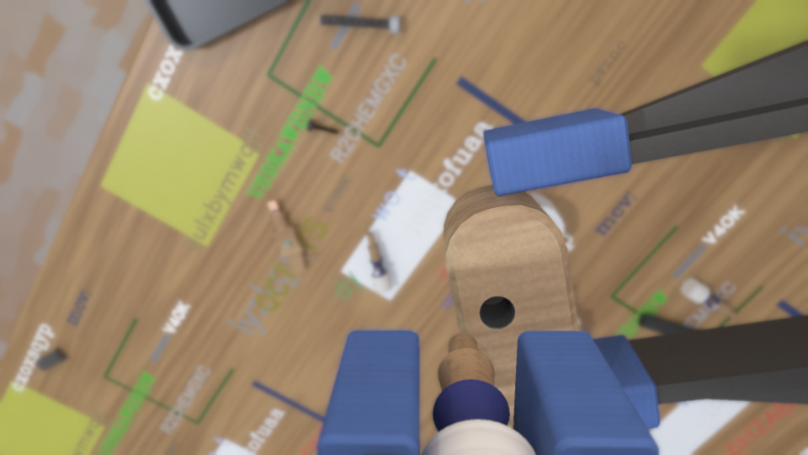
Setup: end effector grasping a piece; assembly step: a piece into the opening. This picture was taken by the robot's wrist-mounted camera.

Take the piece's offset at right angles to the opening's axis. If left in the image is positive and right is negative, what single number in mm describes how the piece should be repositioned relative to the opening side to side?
-6.1 mm
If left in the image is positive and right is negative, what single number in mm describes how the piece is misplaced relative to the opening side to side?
+6.1 mm
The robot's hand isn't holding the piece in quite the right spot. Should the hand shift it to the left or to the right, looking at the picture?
It should shift it to the right.
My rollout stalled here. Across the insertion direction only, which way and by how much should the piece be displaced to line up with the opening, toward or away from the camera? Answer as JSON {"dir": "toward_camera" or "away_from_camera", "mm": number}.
{"dir": "toward_camera", "mm": 3.4}
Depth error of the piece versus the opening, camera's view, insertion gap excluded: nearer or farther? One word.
farther
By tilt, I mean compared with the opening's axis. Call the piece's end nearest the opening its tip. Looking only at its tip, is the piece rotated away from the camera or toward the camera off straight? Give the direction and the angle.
Away from the camera, 2°
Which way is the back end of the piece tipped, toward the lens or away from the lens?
Toward the lens
